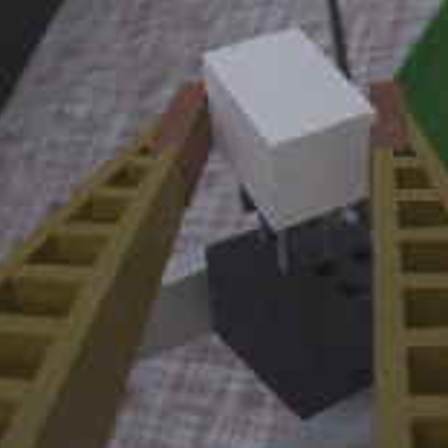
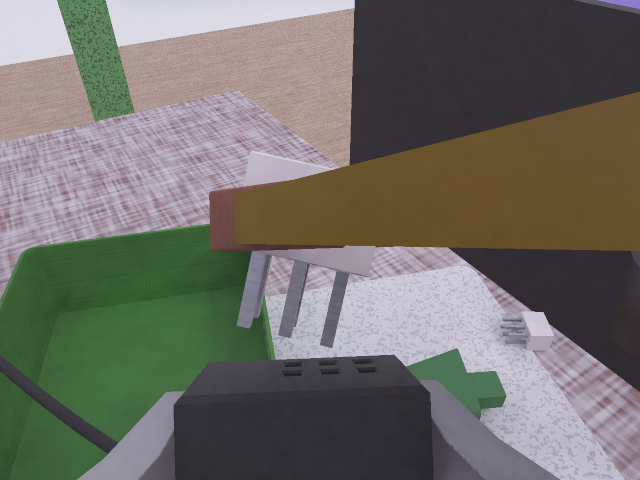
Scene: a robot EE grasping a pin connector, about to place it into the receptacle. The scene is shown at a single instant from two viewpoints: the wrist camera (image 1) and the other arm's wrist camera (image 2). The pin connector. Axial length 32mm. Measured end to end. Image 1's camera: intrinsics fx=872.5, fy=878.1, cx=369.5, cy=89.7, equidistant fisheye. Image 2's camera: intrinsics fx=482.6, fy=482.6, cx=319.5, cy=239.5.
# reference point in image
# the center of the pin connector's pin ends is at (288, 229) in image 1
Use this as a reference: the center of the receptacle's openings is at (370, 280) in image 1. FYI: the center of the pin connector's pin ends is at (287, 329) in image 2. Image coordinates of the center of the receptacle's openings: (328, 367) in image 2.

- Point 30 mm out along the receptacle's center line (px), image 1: (370, 126)
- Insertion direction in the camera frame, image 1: [0.00, 0.93, 0.36]
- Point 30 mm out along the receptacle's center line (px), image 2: (324, 231)
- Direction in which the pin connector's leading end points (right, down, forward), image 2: [-0.22, 0.97, 0.10]
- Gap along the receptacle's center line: 10.5 mm
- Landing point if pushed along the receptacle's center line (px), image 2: (289, 382)
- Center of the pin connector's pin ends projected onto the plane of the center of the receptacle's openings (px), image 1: (291, 280)
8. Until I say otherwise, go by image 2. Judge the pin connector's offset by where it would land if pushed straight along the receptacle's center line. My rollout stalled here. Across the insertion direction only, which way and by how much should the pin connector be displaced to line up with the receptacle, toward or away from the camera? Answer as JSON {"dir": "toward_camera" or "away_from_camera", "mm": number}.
{"dir": "away_from_camera", "mm": 11.4}
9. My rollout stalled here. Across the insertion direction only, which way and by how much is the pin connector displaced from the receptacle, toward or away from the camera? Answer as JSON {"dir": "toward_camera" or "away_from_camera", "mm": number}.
{"dir": "toward_camera", "mm": 11.4}
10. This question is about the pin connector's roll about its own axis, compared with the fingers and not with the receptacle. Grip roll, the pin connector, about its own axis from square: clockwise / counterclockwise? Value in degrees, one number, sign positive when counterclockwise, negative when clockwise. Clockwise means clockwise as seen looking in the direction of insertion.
31.0
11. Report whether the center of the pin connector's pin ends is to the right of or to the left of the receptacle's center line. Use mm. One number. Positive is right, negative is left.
-8.3
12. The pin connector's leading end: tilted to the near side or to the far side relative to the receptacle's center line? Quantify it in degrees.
Far side, 7.3°
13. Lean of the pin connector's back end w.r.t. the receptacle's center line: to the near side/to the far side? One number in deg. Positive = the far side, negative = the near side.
-7.3
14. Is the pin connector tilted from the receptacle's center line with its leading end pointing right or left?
Left
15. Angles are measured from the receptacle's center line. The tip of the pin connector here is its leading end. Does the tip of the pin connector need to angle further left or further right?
Further right
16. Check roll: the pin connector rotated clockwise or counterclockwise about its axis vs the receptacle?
Clockwise
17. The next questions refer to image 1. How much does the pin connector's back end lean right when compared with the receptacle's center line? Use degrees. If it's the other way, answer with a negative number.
1.7
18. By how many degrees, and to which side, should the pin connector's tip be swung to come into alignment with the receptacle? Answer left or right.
1.7 degrees, right
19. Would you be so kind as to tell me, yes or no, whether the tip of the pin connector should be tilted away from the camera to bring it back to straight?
No
